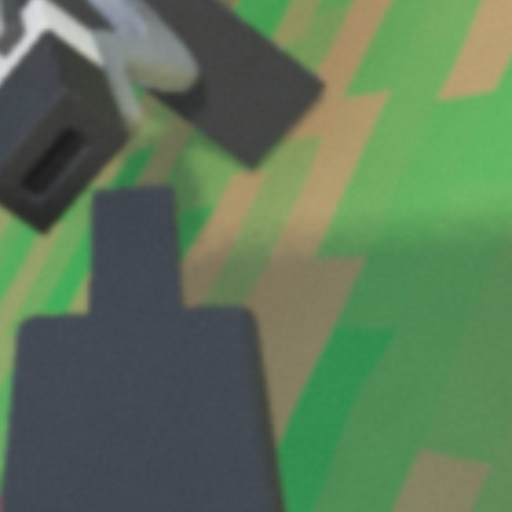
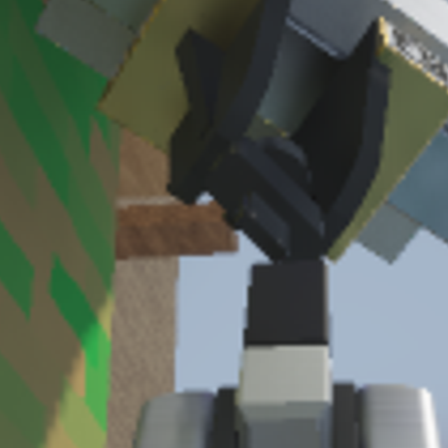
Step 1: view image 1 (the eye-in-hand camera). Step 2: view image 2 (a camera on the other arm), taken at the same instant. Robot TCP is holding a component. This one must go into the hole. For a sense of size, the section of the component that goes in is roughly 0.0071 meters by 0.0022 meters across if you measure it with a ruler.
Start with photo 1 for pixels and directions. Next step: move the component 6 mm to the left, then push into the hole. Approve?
No. Swing the component's tail end 11 deg to the right and 9 deg toward the viewer, pivoting on its tip. Roll it 42 deg anticlockwise, as seen from its tail end. Then make that move, and slide it straight in.
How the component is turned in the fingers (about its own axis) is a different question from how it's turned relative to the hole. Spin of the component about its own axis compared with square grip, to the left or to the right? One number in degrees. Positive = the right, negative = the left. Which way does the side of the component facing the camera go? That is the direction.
-11
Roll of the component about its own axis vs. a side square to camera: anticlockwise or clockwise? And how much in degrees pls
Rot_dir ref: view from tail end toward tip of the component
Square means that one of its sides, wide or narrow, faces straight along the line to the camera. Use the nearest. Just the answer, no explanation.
6 deg anticlockwise
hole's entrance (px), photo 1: (54, 165)
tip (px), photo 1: (133, 196)
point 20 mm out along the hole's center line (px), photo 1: (79, 276)
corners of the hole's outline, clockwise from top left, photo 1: (69, 128), (89, 143), (39, 201), (19, 186)
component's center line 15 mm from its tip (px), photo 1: (136, 322)
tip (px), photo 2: (261, 238)
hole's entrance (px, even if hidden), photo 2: (292, 315)
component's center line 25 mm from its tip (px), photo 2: (266, 206)
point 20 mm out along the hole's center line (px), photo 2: (294, 240)
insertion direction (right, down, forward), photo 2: [0.00, 0.56, -0.83]
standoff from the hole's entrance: 10 mm
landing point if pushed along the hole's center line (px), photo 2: (257, 275)
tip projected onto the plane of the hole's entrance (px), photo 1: (116, 147)
